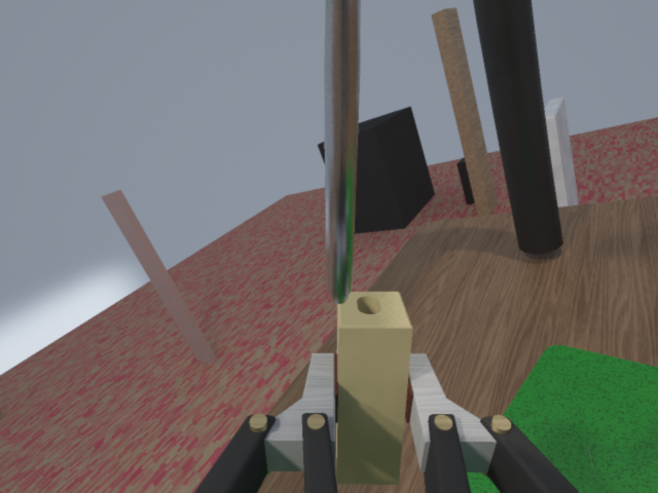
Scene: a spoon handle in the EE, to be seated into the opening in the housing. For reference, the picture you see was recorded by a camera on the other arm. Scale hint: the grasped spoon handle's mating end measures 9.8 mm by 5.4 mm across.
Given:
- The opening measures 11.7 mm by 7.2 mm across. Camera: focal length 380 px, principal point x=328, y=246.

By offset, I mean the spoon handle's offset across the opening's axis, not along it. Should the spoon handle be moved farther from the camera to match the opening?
Yes
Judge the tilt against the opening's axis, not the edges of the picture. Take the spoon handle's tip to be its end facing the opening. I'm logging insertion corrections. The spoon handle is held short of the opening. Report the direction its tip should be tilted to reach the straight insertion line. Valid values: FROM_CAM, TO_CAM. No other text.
TO_CAM
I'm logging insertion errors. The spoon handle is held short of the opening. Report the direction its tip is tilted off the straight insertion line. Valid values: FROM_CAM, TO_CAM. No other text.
FROM_CAM
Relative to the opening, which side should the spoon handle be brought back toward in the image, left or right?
Right
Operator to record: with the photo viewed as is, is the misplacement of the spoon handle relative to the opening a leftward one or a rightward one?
Leftward
